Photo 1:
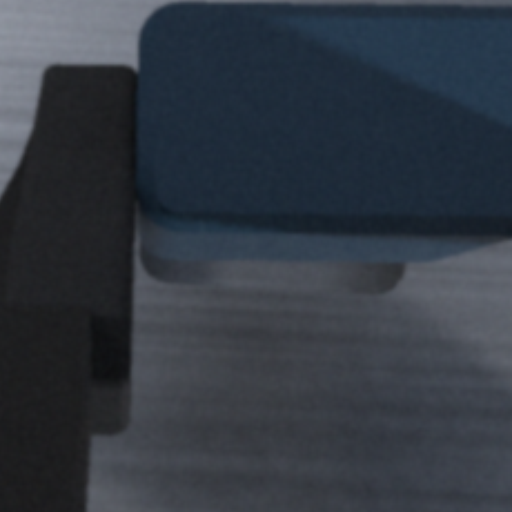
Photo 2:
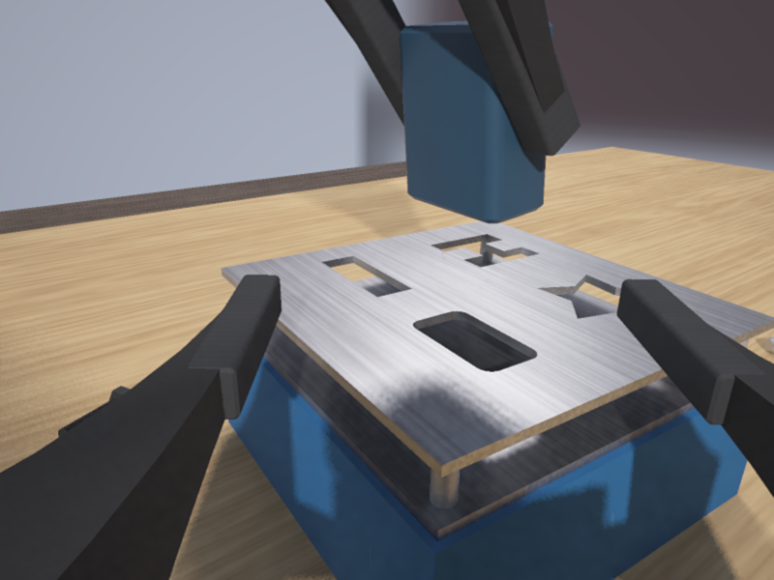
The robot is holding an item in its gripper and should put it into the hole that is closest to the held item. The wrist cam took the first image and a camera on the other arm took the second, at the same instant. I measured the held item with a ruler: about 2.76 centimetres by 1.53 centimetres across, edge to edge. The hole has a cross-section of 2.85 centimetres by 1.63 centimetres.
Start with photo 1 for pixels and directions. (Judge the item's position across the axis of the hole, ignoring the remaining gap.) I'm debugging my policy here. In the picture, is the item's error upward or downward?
Downward

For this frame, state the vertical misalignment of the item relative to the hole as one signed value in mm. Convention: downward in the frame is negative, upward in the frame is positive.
-2.3 mm

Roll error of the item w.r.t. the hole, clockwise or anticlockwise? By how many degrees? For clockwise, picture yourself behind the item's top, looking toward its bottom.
2° anticlockwise

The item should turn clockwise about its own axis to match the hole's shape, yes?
Yes

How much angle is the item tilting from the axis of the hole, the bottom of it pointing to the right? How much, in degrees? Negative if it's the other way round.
0

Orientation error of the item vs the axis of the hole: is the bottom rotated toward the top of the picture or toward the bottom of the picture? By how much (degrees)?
6° up

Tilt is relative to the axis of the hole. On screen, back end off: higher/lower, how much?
Lower, 6°
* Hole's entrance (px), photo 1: (273, 213)
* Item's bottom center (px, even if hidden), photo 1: (295, 173)
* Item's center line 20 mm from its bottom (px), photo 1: (323, 143)
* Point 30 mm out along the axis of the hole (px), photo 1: (302, 151)
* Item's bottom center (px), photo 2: (472, 203)
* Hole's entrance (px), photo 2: (472, 338)
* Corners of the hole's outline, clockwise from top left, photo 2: (407, 323), (459, 308), (544, 355), (487, 375)
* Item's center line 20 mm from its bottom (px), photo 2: (472, 103)
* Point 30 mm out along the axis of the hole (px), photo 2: (482, 210)
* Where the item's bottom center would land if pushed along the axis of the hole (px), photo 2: (462, 339)
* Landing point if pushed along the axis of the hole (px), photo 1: (267, 234)

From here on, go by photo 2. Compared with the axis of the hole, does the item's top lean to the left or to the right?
Left

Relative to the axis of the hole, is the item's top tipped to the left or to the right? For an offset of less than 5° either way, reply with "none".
none
